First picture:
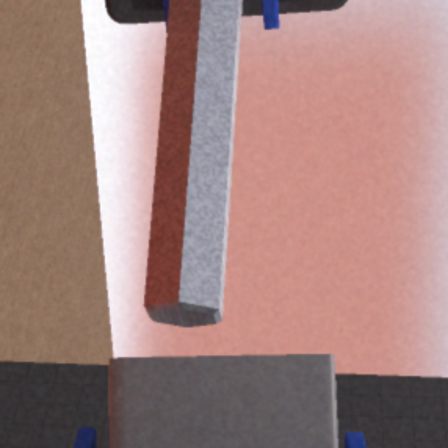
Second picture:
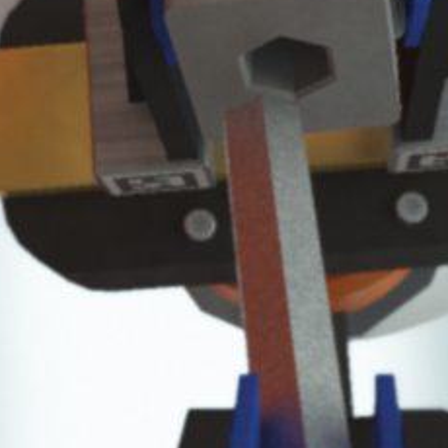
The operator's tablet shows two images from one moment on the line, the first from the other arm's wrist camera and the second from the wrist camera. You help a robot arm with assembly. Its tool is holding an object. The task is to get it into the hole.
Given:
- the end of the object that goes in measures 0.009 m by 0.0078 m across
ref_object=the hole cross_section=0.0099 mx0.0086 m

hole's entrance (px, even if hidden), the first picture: (213,364)
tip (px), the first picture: (183,318)
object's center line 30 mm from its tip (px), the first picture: (202,58)
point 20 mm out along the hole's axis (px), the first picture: (209,178)
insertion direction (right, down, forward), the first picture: [0.02, 0.98, -0.18]
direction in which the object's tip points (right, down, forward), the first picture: [-0.06, 0.94, -0.33]
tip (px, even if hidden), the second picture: (260,122)
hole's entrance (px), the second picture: (288,69)
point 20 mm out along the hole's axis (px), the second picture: (292,232)
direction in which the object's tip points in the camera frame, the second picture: [-0.12, -0.72, 0.68]
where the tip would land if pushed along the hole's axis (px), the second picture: (260,86)
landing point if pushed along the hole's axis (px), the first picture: (183,363)
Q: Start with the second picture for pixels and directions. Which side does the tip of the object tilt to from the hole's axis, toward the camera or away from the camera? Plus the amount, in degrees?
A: away, 9°
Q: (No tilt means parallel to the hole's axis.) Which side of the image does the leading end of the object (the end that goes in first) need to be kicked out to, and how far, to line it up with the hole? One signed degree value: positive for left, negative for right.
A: -5°
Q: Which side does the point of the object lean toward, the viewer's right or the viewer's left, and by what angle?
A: The viewer's left, 5°
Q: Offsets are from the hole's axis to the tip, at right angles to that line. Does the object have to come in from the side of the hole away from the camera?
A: Yes
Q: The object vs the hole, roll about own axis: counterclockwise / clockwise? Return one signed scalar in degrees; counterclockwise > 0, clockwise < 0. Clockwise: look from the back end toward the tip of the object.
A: -10
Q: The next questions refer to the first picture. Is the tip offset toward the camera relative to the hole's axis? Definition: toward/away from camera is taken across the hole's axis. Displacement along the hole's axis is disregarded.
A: yes
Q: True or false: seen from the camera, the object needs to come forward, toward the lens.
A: False
